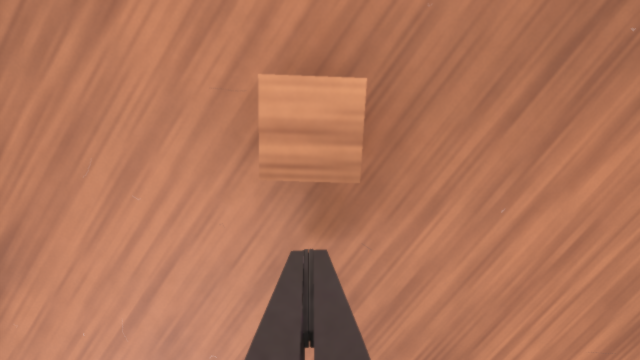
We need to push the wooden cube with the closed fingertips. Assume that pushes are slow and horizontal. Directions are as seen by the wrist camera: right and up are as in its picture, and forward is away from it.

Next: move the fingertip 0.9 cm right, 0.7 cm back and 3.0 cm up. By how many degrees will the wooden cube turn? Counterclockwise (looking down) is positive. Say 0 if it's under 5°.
15

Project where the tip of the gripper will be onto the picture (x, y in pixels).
[340, 154]

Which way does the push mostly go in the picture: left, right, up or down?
up

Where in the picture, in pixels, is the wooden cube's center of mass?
[311, 126]
